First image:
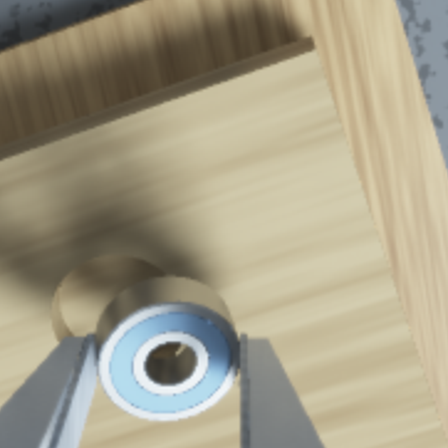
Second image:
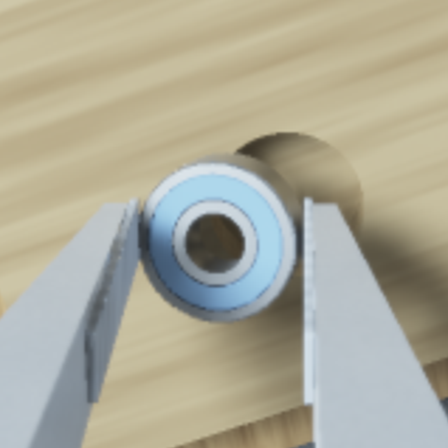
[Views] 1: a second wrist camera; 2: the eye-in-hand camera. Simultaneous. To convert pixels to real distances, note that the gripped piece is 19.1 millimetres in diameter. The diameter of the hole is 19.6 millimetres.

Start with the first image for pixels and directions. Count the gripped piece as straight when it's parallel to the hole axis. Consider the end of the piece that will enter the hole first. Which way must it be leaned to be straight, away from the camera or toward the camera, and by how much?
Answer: Away from the camera, 6.3°
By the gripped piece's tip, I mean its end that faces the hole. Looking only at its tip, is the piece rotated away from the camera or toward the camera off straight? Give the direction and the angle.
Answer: Toward the camera, 6.3°
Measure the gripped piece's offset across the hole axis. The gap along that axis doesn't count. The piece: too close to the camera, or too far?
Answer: Too close
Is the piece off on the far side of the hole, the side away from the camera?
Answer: No
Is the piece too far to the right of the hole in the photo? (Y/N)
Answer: Y
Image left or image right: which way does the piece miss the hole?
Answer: Image right
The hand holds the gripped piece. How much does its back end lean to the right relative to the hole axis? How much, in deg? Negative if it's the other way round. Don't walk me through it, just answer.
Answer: 13.7
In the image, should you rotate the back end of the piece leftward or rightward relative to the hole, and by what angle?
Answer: Leftward, 13.7°
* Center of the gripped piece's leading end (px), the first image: (164, 336)
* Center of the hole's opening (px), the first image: (119, 318)
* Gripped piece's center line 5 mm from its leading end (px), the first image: (169, 357)
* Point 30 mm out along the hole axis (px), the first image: (87, 423)
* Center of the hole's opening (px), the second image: (286, 205)
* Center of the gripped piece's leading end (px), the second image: (228, 230)
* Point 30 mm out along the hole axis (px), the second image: (288, 310)
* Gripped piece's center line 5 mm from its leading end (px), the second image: (218, 240)
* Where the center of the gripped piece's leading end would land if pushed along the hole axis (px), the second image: (230, 210)
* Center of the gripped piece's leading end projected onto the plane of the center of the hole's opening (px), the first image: (168, 315)
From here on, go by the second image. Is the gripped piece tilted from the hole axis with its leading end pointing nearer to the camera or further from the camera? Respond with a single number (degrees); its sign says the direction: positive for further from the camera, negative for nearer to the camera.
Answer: 8.9
